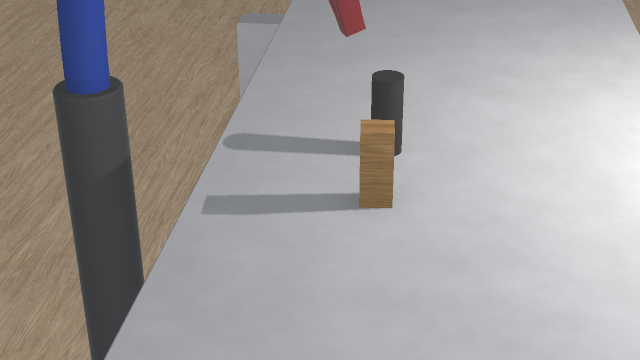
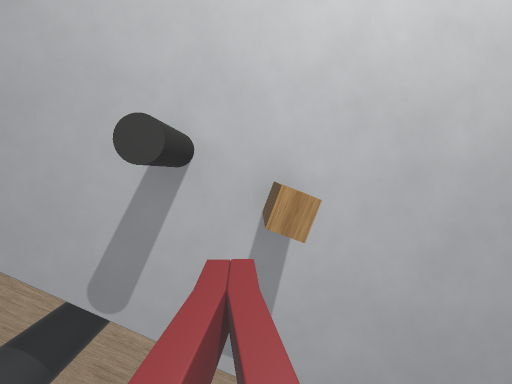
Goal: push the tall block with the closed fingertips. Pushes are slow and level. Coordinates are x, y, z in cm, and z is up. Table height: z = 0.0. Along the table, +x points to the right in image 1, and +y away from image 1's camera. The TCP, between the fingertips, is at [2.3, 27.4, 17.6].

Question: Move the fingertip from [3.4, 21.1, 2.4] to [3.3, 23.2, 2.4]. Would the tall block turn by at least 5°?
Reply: Yes
